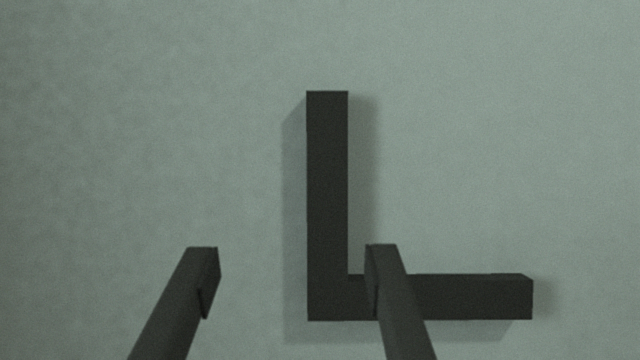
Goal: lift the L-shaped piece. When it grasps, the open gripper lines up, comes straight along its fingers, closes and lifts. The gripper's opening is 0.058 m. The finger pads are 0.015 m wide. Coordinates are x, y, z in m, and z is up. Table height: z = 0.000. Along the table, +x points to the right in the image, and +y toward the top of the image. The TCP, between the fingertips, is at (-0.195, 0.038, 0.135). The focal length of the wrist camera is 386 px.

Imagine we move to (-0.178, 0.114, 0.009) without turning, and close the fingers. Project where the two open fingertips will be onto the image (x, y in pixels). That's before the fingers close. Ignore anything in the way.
(285, 108) and (366, 107)

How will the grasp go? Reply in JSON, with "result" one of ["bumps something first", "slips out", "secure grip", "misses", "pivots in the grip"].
{"result": "secure grip"}

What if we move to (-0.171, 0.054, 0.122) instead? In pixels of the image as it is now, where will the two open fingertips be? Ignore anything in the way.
(281, 217) and (414, 215)

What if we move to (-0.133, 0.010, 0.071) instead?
(356, 278) and (456, 276)
